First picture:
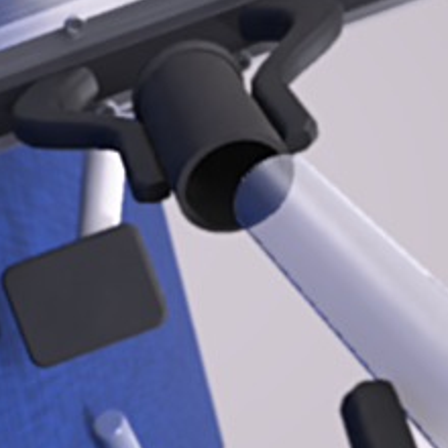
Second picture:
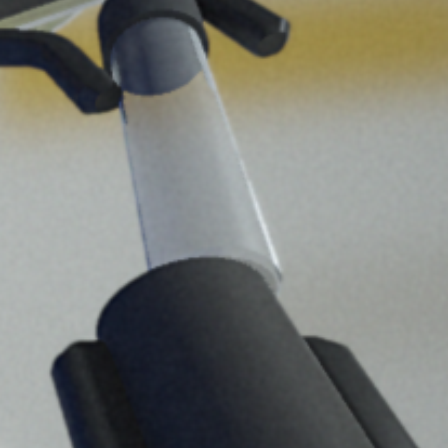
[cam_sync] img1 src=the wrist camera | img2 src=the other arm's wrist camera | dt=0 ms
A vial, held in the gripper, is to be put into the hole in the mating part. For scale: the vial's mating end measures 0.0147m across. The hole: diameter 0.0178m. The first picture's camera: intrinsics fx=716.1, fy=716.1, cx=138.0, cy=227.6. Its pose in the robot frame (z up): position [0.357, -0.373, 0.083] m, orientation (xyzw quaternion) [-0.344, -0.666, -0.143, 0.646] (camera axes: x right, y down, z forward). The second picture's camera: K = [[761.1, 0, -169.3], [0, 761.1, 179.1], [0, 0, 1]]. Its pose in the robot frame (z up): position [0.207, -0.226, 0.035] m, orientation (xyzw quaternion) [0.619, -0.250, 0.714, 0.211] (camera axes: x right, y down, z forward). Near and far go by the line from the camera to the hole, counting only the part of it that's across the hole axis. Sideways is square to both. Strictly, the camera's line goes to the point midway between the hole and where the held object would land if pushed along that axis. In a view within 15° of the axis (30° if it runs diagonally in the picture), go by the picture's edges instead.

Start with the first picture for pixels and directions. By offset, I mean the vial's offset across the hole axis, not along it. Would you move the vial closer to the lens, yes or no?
Yes
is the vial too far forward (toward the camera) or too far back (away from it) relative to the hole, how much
too far back, 2.5 mm
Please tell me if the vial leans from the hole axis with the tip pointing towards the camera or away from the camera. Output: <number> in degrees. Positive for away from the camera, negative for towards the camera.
-6
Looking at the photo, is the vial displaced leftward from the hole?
No
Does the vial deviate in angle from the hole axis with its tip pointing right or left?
Left
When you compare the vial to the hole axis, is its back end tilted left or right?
Right
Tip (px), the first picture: (269, 190)
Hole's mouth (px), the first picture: (235, 185)
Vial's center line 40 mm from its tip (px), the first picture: (434, 359)
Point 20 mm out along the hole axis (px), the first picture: (276, 261)
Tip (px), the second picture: (216, 293)
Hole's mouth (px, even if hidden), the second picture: (181, 317)
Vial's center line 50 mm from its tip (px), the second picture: (158, 69)
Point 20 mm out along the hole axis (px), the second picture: (127, 210)
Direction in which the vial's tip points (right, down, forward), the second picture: [-0.17, 0.66, -0.74]
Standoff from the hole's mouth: 2.5 mm
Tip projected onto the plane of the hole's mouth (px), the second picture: (225, 308)
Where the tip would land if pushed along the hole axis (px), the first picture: (265, 182)
